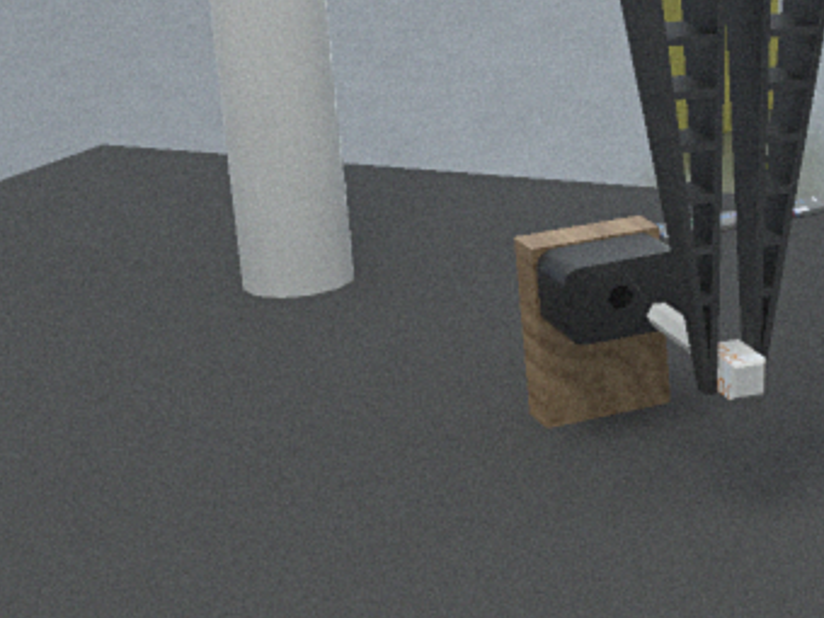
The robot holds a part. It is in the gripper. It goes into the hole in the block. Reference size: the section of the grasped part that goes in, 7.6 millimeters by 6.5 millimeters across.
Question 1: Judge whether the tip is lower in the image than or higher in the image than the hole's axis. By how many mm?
0.9 mm lower
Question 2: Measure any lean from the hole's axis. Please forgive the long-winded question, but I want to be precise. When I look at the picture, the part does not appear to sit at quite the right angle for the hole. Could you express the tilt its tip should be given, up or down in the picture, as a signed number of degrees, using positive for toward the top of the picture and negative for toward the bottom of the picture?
-2°
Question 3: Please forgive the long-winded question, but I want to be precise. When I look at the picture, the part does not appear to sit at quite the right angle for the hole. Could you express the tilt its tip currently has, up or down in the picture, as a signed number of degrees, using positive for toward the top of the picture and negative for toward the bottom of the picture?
+2°
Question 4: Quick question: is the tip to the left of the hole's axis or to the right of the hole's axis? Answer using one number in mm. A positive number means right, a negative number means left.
4.7
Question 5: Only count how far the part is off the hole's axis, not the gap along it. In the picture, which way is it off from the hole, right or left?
right
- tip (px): [658, 314]
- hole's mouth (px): [620, 297]
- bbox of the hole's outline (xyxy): [608, 285, 632, 309]
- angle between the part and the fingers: 92 degrees
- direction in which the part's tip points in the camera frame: [-0.47, -0.28, 0.84]
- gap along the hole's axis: 18.4 mm
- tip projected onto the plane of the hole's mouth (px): [635, 298]
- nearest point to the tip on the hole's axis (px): [644, 313]
